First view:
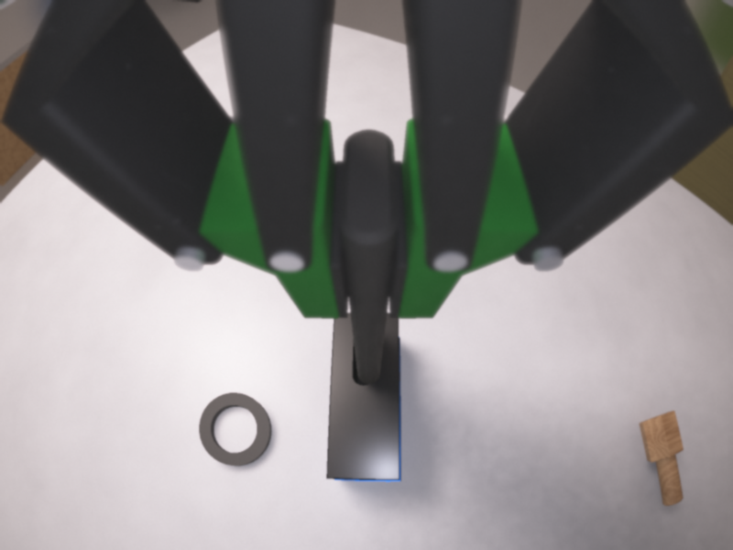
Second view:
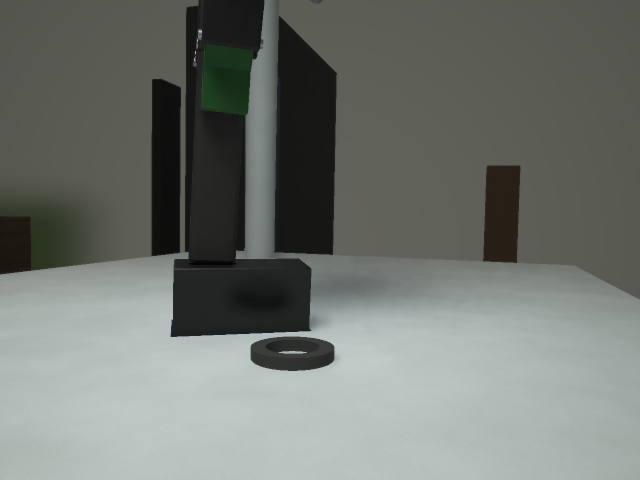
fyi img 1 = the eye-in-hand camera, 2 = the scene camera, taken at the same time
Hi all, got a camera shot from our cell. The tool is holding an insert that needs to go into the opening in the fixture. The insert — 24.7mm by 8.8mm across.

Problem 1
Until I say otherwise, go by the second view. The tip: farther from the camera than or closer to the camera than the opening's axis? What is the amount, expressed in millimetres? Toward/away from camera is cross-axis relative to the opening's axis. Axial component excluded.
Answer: farther, 2.0 mm
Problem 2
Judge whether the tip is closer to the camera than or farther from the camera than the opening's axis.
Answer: farther
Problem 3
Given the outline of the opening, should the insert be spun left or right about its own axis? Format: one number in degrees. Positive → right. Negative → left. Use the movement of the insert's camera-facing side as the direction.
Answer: -1
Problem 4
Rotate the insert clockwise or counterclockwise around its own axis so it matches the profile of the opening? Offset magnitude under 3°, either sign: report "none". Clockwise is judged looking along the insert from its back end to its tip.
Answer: none
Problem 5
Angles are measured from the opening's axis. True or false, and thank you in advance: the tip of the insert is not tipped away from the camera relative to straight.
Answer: True
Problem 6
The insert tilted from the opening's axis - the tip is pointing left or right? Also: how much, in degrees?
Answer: left, 2°
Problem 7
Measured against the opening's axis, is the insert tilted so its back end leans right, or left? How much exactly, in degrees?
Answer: right, 2°
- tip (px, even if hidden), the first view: (368, 354)
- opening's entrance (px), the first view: (363, 356)
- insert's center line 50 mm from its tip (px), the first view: (368, 309)
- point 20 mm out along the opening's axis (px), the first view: (360, 339)
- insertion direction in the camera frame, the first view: [0.05, 0.48, 0.88]
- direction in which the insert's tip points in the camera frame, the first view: [0.00, 0.44, 0.90]
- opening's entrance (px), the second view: (212, 263)
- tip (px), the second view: (212, 261)
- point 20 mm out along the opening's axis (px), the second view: (213, 225)
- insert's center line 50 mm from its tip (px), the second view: (216, 166)
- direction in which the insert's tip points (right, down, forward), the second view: [-0.06, 1.00, 0.07]
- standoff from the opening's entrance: 0.7 mm
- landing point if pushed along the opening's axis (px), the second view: (212, 262)
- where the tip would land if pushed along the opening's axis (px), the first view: (368, 355)
